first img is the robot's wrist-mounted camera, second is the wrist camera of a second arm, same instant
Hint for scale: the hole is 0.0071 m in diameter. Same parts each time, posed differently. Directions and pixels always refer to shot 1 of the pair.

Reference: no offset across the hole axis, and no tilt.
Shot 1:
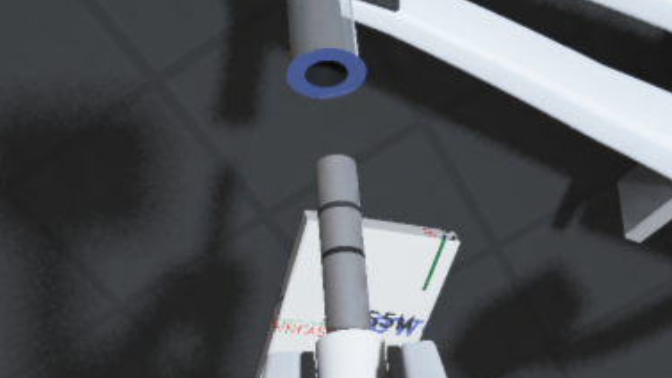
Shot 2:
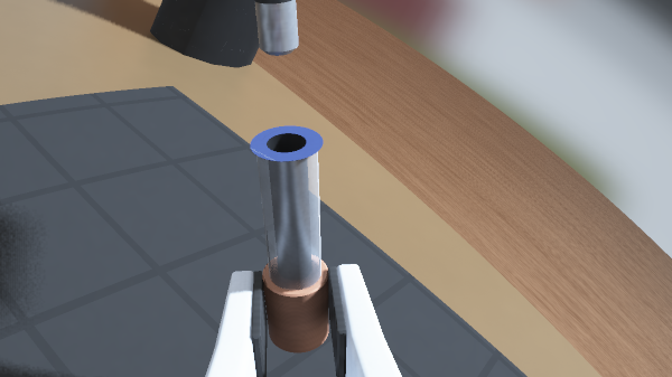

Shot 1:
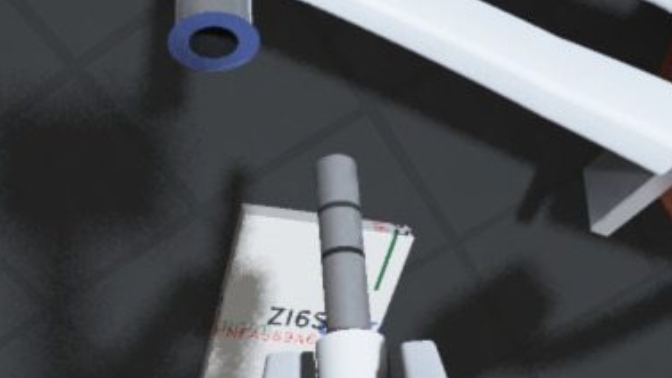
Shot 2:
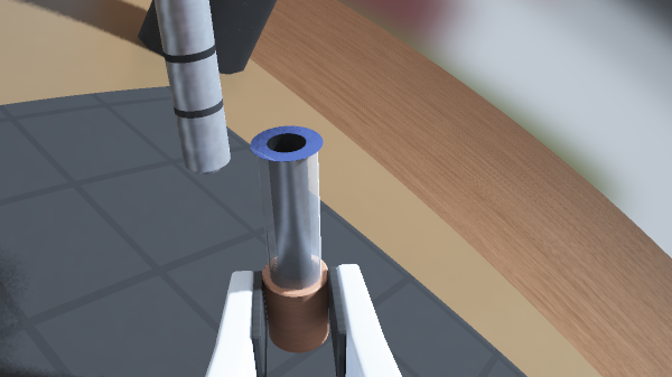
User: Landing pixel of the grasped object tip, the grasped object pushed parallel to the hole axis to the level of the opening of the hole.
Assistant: (330, 111)

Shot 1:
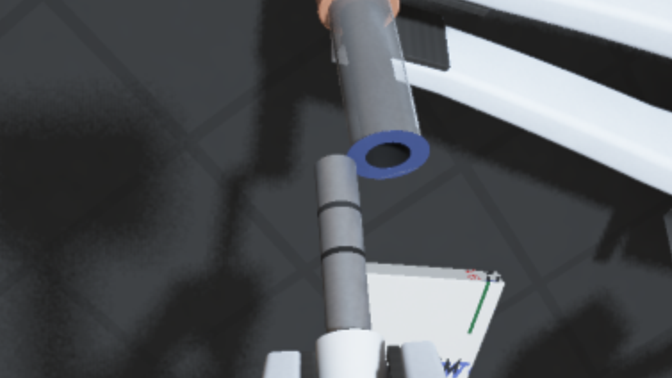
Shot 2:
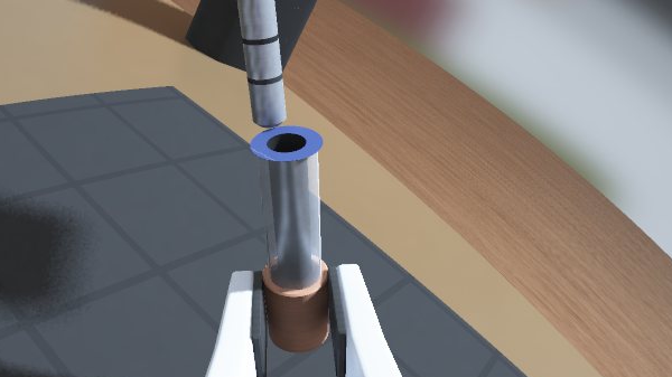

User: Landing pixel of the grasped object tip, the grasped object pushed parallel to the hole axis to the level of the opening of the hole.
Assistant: (334, 160)

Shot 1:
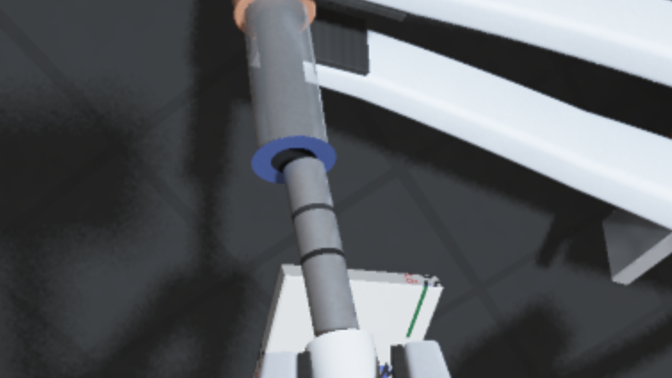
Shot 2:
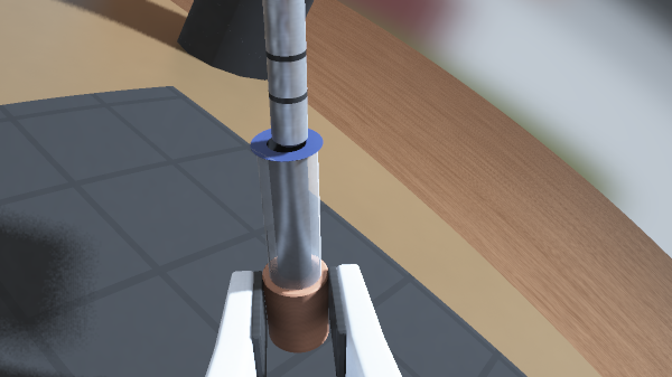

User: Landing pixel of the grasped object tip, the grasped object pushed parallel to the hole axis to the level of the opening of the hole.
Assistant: (301, 159)
